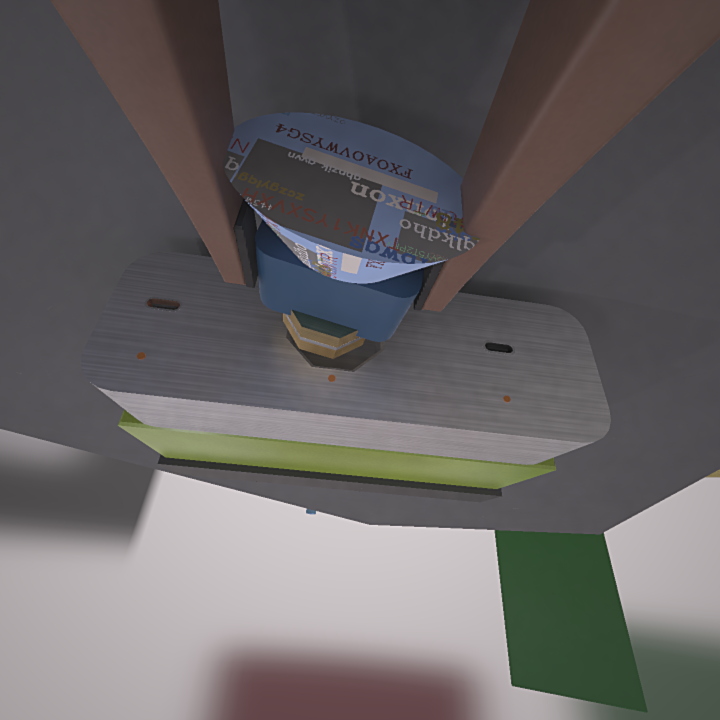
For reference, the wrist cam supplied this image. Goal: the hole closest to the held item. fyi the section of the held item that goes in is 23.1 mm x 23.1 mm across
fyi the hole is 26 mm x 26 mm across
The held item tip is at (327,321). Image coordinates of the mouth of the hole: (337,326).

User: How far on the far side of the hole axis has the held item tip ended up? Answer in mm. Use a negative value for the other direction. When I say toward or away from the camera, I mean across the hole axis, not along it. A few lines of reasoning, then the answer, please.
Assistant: Tip at (327,321), hole at (337,326)
Gap along the axis ≈ 1.2 mm
Pushed straight in, it lands at (326,323)
Its miss has a component of 1.7 px away from the camera
Scale that way ≈ 2.86 px/mm
Offset = 1.7 / 2.86 = 0.6 mm
Answer: 0.6

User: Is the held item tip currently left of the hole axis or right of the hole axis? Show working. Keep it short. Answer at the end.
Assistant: Tip at (327,321), hole at (337,326)
Gap along the axis ≈ 1.2 mm
Pushed straight in, it lands at (326,323)
Its miss has a component of 11.3 px left
Scale that way ≈ 3.44 px/mm
Offset = 11.3 / 3.44 = 3.3 mm
Answer: Left

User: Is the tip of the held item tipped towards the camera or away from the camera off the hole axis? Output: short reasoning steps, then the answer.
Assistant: If it were straight, the held item would be seen about 35° from end-on
It's seen about 31° from end-on
Its back end leans 35 - 31 = 4° towards the camera, so its tip points away from the camera
Answer: Away

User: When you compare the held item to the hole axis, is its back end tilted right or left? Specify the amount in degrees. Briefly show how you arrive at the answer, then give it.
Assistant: Tip at (327,321)
30 mm back along its center line: (343,249)
If it were straight, that would be at (334,241)
The difference has a component of 9.9 px right
At about 4.71 px/mm, that's 9.9 / 4.71 = 2.1 mm
Its back end leans asin(2.1 / 30) = 4° that way, so its tip points left
Answer: 4° right
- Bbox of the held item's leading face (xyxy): [286, 288, 365, 357]
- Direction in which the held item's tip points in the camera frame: [-0.19, 0.41, 0.89]
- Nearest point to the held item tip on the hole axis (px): (338,324)
